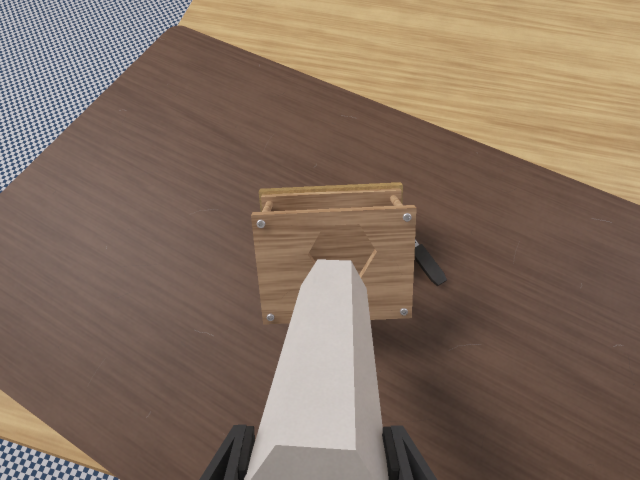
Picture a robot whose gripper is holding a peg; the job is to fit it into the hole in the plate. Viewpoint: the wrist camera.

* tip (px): (333, 286)
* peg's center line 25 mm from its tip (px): (331, 306)
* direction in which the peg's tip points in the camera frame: [0.07, -0.28, 0.96]
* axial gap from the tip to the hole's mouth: 24.5 mm
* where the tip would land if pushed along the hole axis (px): (332, 268)
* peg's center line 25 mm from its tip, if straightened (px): (335, 309)

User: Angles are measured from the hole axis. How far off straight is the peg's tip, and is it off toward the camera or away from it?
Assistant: 5°, away from the camera

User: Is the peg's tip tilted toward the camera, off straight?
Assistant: No.

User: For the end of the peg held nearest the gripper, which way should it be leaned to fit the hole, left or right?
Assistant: right

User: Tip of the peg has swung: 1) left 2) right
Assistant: 2

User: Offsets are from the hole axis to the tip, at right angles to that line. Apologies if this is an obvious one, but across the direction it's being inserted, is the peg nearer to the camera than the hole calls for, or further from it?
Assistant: further

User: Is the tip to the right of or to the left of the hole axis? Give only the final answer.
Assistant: left

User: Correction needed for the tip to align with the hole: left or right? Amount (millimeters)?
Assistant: 7.4 mm right
